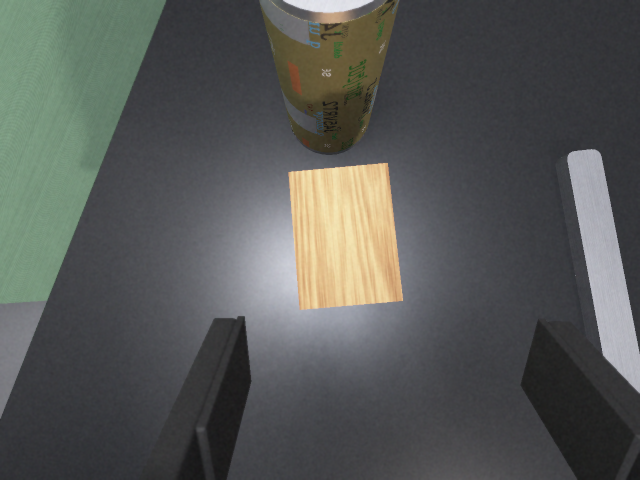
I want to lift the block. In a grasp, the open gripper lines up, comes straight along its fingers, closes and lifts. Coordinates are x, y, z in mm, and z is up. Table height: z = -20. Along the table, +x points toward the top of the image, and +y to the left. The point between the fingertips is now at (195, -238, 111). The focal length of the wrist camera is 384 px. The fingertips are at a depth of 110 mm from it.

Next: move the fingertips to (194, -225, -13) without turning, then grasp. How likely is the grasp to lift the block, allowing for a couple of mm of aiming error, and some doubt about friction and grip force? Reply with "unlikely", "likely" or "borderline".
unlikely

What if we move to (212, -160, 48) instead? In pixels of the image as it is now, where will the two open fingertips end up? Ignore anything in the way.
(109, 288) and (281, 289)

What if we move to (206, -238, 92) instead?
(260, 305) and (497, 307)

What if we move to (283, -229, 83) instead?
(245, 104) and (454, 103)

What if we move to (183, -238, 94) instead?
(258, 378) and (503, 382)
